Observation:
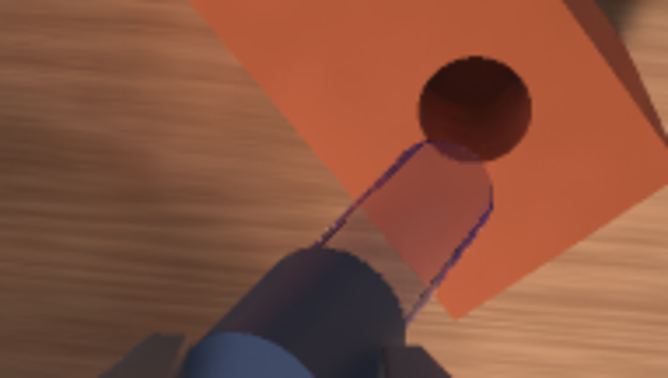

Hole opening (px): [475, 110]
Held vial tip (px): [445, 186]
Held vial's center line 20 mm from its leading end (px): [356, 291]
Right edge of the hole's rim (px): [531, 105]
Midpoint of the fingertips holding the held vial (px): [285, 371]
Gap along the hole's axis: 15.1 mm
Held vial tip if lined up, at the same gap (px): [483, 175]
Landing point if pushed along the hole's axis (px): [441, 120]
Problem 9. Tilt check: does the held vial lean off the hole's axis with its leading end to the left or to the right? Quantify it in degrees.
Right, 20°
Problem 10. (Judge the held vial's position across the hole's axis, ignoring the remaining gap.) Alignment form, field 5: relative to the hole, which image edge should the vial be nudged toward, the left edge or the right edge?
Right edge
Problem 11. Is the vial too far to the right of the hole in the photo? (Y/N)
N
